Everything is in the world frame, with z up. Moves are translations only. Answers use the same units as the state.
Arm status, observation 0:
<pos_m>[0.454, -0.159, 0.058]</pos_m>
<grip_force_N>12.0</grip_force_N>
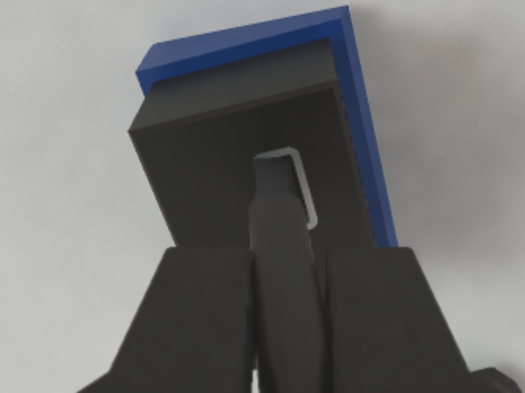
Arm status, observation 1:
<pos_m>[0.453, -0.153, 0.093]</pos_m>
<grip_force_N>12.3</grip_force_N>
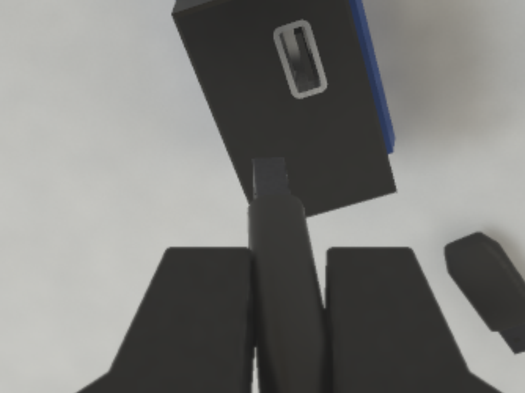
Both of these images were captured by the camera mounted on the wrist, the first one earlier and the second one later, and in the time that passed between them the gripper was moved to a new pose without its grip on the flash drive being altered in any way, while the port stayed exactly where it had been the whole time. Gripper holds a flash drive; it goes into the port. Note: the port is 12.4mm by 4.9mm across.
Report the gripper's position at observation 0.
[0.454, -0.159, 0.058]
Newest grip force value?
12.3 N
